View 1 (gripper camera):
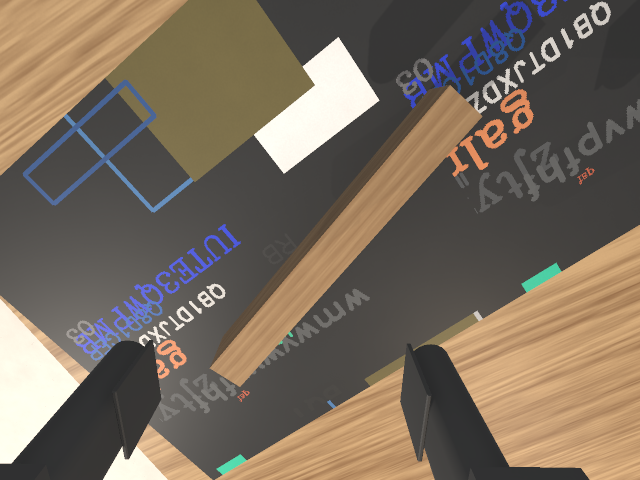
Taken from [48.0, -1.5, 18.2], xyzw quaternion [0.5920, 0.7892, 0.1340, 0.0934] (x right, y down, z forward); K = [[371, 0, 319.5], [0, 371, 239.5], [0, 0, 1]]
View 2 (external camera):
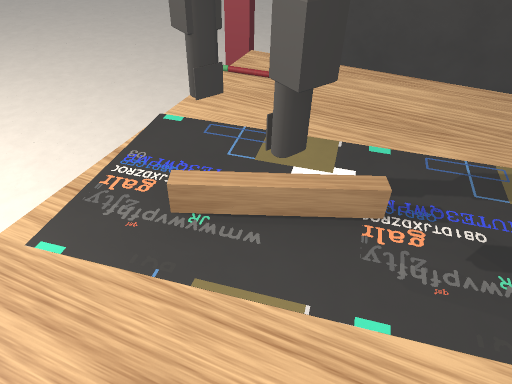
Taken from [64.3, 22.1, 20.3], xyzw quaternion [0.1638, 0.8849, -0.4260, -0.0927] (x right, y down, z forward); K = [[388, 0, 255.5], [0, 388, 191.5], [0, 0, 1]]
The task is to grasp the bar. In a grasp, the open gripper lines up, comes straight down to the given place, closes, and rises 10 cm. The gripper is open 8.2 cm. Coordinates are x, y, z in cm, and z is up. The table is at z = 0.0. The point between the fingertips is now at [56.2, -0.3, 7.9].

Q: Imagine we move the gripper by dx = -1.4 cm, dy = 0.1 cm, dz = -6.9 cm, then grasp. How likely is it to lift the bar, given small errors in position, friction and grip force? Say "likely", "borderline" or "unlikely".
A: likely

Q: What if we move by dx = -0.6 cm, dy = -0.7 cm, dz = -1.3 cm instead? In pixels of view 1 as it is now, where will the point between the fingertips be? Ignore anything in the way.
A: [268, 329]

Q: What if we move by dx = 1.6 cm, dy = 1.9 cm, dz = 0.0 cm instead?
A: [323, 420]
